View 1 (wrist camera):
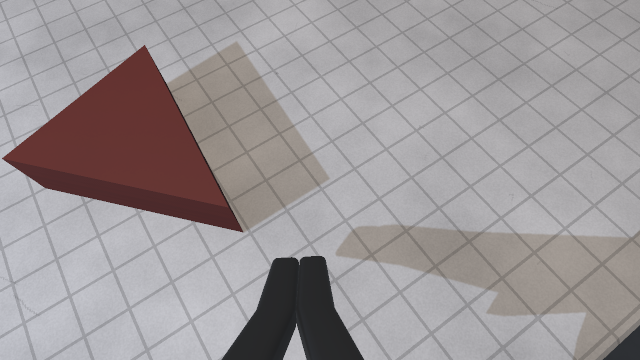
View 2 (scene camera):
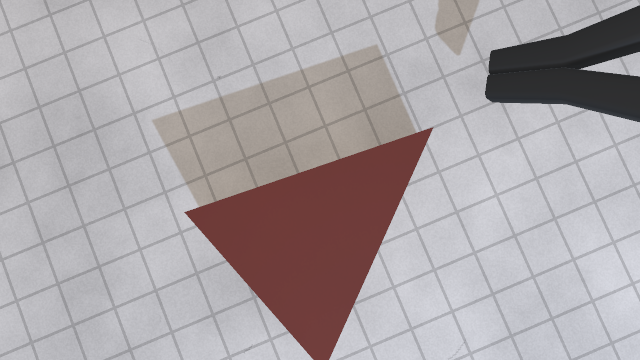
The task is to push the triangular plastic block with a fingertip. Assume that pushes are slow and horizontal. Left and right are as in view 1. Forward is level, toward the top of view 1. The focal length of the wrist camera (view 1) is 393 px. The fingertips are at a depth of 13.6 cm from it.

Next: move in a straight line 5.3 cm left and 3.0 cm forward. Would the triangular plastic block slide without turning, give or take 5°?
No
